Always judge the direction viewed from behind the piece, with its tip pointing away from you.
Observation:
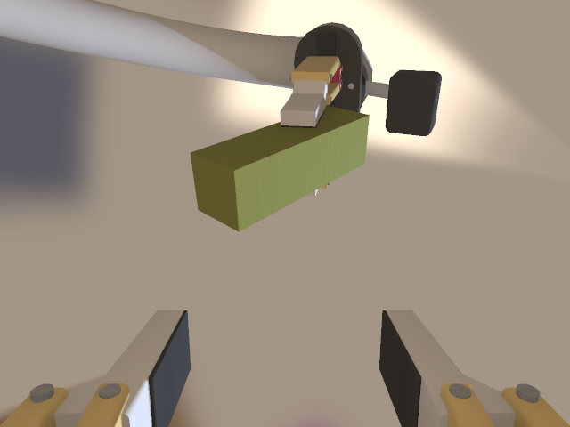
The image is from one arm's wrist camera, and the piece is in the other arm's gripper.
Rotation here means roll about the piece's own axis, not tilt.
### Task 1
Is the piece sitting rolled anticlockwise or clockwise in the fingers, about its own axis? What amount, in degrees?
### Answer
Anticlockwise, 2°
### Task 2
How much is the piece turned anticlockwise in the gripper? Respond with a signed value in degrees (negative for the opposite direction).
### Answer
2
